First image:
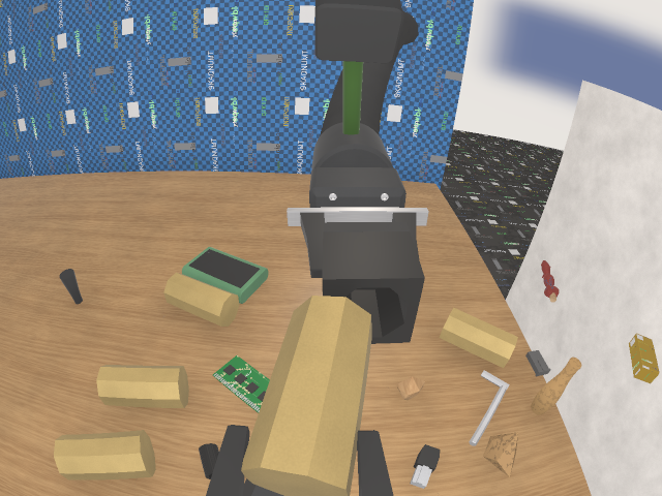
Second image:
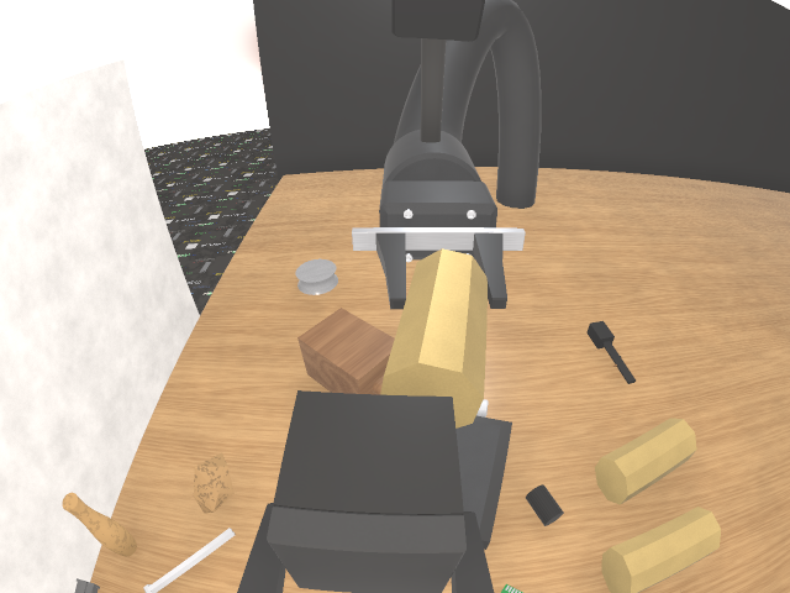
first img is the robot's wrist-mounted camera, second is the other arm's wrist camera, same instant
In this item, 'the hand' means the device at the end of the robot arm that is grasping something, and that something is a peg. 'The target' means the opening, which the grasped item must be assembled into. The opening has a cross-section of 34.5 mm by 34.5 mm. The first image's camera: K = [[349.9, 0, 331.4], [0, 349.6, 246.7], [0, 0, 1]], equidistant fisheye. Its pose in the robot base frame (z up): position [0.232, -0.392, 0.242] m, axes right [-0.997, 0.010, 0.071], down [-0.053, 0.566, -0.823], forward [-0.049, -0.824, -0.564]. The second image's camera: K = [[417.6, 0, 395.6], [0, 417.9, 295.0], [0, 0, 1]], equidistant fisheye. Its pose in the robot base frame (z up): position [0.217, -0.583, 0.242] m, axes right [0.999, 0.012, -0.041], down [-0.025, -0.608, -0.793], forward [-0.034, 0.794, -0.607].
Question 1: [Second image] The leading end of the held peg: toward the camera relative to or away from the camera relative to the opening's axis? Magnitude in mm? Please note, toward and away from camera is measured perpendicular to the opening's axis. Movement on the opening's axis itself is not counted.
toward, 6 mm

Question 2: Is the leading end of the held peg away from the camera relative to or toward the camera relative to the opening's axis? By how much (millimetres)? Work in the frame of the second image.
toward, 6 mm

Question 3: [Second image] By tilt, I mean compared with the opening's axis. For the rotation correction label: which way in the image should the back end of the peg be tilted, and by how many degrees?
Left, 10.1°

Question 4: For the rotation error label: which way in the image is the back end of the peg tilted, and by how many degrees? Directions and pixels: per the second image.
Right, 10.1°

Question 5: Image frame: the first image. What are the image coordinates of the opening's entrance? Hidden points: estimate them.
[370, 314]

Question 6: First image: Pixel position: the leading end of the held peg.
[333, 324]

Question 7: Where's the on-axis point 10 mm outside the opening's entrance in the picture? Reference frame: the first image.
[372, 330]

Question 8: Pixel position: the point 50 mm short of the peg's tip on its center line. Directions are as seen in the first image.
[309, 427]

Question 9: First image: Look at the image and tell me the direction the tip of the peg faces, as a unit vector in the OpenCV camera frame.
[0.17, -0.58, 0.80]

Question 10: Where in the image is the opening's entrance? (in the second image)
[374, 438]

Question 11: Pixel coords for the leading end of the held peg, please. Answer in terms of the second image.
[429, 401]

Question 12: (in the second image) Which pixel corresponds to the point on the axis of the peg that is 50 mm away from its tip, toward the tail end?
[444, 311]

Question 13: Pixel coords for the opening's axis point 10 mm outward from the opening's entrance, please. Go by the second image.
[376, 414]

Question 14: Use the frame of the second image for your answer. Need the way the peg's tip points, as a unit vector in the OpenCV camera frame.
[-0.19, 0.57, -0.80]

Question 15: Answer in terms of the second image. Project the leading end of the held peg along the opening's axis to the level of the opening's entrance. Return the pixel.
[431, 428]

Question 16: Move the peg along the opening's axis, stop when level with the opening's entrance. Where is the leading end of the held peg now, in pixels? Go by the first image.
[332, 305]
